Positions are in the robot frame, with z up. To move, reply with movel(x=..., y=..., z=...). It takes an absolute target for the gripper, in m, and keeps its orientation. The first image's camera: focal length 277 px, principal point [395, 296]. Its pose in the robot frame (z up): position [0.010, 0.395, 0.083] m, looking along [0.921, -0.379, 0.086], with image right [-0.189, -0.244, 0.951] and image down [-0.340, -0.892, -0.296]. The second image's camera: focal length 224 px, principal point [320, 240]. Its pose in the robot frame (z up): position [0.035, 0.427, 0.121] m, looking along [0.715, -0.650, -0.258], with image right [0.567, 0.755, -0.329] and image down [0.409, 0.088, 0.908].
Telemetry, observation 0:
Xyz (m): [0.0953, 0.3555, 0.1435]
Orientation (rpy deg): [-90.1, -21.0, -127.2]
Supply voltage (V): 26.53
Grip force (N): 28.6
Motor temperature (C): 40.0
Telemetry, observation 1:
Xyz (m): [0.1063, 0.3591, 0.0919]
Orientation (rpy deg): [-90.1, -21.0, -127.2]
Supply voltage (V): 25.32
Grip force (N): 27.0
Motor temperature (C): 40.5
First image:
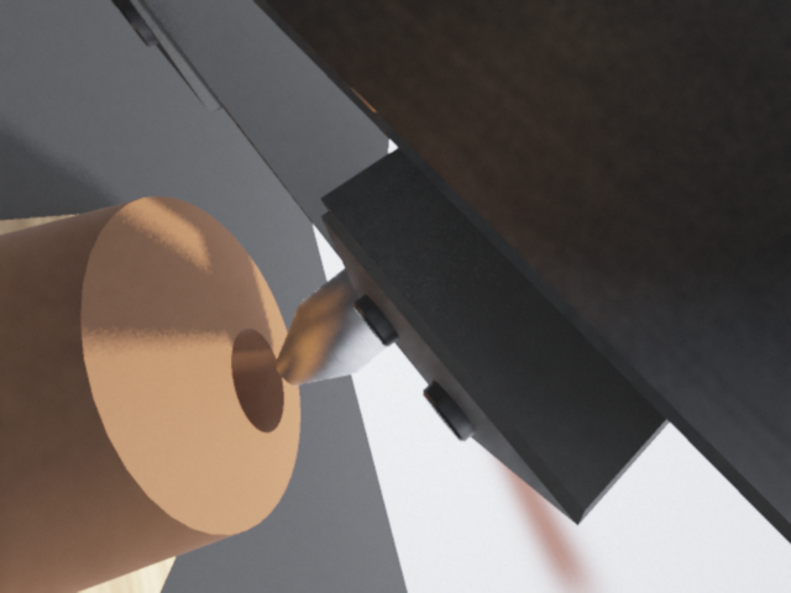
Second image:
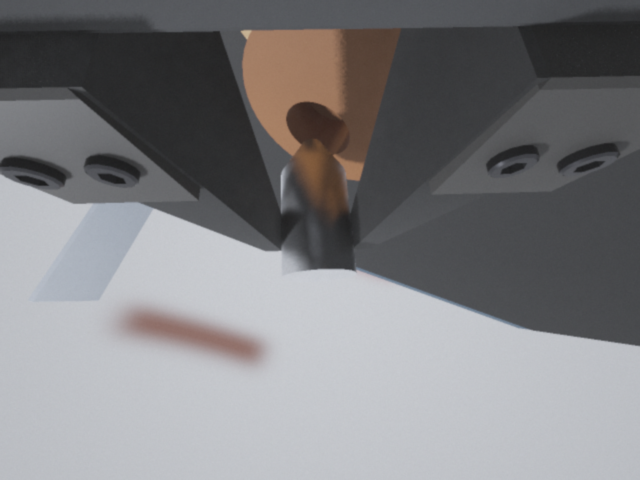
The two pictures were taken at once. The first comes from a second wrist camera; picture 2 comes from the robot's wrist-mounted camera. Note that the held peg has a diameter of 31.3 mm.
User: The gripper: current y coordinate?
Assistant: 0.3591 m
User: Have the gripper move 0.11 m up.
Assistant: movel(x=0.1063, y=0.3591, z=0.2019)
